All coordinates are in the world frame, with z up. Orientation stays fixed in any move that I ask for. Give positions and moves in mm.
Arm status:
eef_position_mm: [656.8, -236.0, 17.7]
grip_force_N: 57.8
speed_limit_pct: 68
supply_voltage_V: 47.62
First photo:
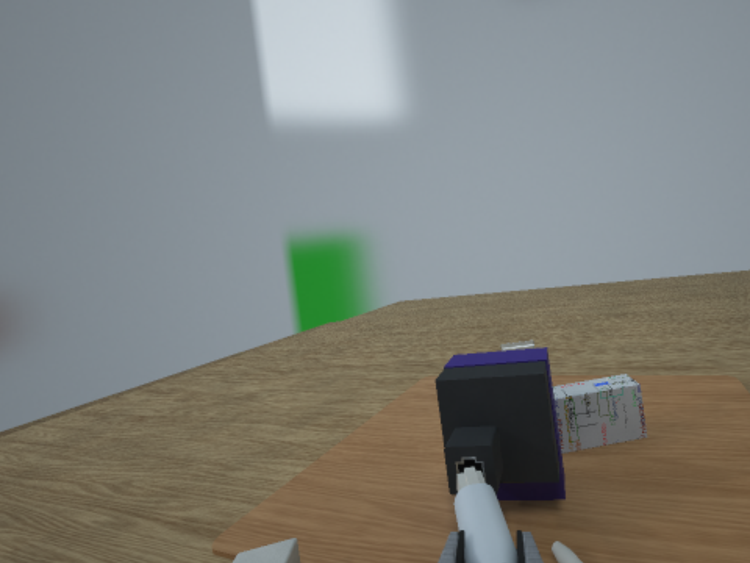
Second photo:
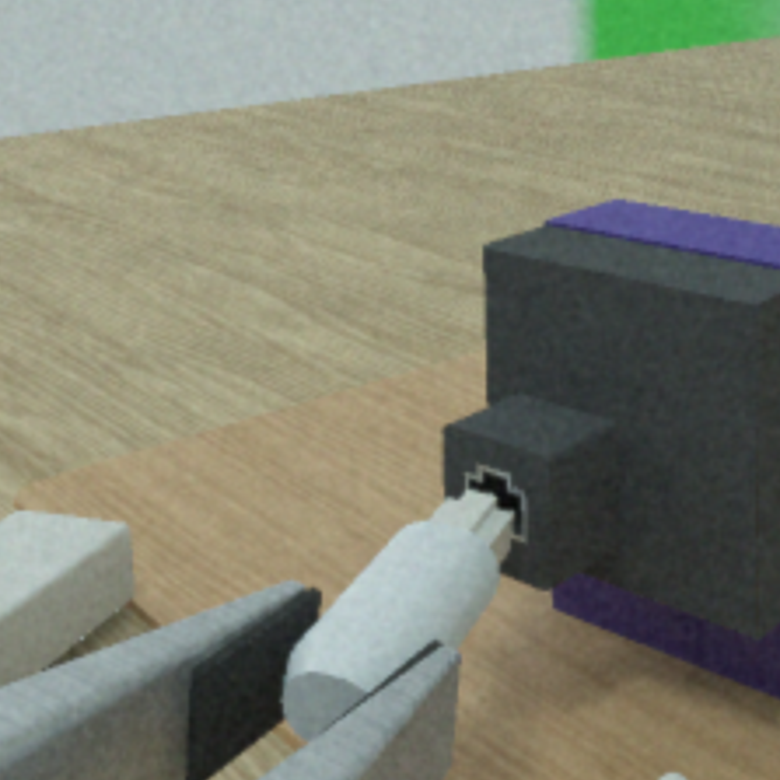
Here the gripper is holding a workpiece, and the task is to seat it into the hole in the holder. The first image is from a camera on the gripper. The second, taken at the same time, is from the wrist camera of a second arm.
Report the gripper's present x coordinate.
656.8 mm
